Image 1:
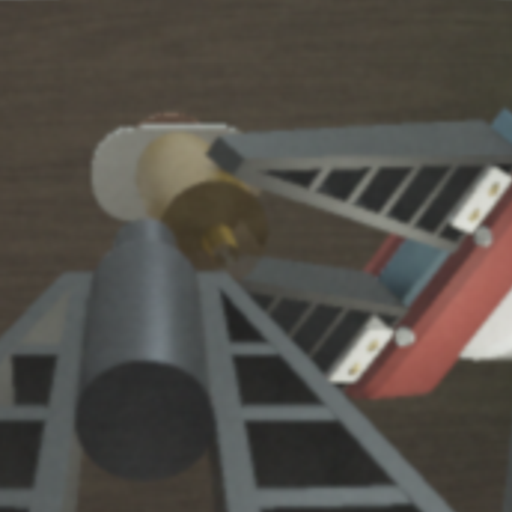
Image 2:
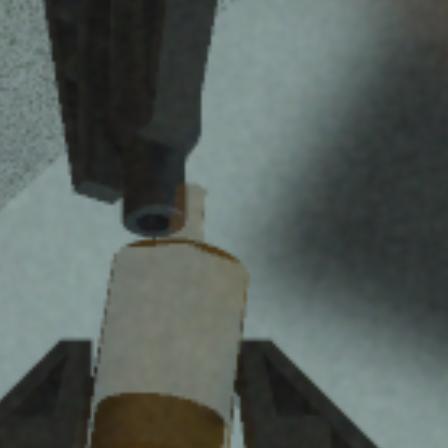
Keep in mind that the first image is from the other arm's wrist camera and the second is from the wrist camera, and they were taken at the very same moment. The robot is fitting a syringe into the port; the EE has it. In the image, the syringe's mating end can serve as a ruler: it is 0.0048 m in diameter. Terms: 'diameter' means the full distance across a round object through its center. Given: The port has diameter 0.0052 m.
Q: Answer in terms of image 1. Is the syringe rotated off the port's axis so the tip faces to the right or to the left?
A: Right
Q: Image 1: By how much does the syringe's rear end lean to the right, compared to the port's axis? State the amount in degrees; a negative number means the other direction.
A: -5
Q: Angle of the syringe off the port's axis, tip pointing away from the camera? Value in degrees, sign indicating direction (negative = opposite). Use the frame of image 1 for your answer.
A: -5
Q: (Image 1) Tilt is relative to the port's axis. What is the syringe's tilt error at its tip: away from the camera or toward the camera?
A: The tip is off by 5° toward the camera.
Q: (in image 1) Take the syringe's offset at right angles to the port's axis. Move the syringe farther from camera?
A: No
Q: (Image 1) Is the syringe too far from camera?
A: Yes
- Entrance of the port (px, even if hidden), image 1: (144, 247)
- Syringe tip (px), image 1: (226, 255)
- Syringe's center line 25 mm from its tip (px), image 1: (203, 216)
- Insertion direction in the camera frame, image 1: [0.00, 0.39, -0.92]
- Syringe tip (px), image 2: (191, 190)
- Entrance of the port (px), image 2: (153, 223)
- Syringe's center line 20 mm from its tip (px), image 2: (173, 323)
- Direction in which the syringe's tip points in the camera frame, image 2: [0.13, -0.92, 0.38]
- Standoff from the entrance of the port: 1.4 mm
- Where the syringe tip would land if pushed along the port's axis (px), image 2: (191, 181)
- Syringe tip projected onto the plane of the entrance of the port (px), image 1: (226, 258)
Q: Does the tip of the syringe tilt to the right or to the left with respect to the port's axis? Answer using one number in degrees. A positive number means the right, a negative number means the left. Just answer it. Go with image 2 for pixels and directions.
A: 7
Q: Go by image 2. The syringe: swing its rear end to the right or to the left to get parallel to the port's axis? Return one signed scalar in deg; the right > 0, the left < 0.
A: 7
